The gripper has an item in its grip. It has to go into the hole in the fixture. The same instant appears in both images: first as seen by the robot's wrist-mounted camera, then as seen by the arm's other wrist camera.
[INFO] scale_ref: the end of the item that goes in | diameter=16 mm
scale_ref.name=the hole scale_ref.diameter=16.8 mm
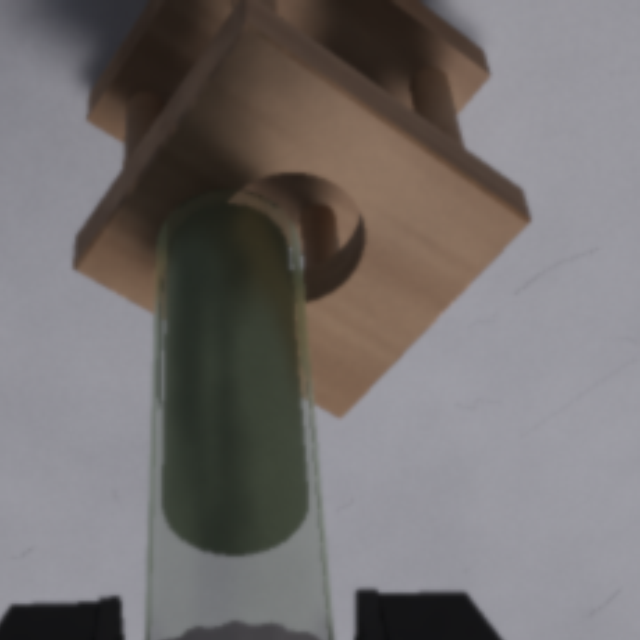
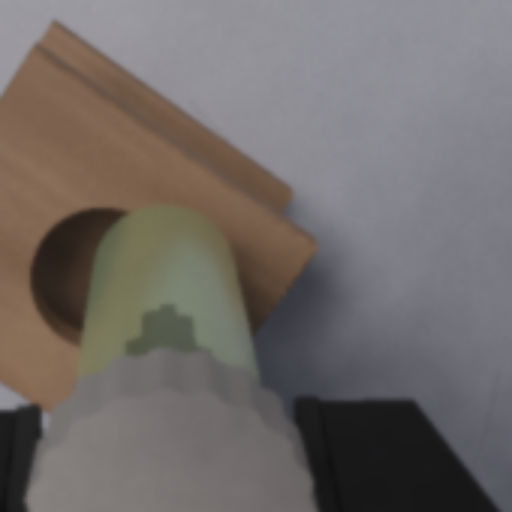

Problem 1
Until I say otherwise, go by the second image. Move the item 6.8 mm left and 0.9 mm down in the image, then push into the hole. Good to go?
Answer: Yes. It's already straight, so go ahead.
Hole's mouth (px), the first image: [290, 241]
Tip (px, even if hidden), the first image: [228, 249]
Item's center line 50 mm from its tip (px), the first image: [237, 573]
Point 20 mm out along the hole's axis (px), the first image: [298, 353]
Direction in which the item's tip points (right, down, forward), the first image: [-0.03, -0.76, 0.65]
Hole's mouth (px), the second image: [103, 280]
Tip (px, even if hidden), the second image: [164, 273]
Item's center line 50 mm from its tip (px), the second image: [168, 414]
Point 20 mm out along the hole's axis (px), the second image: [97, 327]
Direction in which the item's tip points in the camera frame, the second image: [-0.02, -0.36, 0.93]
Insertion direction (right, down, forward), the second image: [-0.02, -0.36, 0.93]
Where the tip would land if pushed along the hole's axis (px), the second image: [164, 273]
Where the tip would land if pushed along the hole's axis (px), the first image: [228, 248]
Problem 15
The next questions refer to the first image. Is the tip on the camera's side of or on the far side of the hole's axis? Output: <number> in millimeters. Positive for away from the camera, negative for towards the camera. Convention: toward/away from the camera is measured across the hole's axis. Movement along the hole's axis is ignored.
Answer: 0.4
